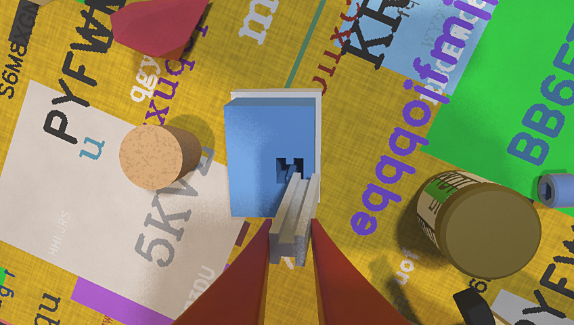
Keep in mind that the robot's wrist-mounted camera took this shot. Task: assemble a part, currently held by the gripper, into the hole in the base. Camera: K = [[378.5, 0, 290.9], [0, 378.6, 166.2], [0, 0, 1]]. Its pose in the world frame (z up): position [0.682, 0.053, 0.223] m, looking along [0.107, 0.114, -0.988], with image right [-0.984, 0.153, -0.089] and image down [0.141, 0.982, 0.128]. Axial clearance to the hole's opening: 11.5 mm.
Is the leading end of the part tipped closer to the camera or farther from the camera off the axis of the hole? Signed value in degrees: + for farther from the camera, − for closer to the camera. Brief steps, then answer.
If it were straight, the part would be seen about 22° from end-on
It's seen about 24° from end-on
Its rear end leans 24 - 22 = 2° farther from the camera, so its leading end points closer to the camera
So: -2
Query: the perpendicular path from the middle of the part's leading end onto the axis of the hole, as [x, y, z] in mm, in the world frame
[8.2, -3.9, 0.5]
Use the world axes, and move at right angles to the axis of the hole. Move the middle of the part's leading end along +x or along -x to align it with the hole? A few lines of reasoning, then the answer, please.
Move right ≈ -9.1 mm, along [-0.94, 0.35, -0.04]
Move farther from the camera ≈ -0.8 mm, along [0.35, 0.92, -0.19]
x: -9.1 × -0.94 + -0.8 × 0.35 = 8.3 mm
So: +x
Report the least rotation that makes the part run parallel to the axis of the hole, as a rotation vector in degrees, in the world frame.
[1, -4, 1]
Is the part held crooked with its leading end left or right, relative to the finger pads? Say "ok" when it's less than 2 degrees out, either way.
right
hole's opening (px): (289, 170)
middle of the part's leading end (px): (306, 184)
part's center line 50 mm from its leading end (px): (289, 241)
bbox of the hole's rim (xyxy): [276, 157, 303, 183]
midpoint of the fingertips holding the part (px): (291, 226)
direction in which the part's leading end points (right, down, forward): [0.15, -0.34, 0.93]
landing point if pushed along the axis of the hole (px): (307, 176)
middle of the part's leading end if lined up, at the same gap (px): (287, 179)
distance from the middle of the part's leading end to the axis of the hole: 9.1 mm
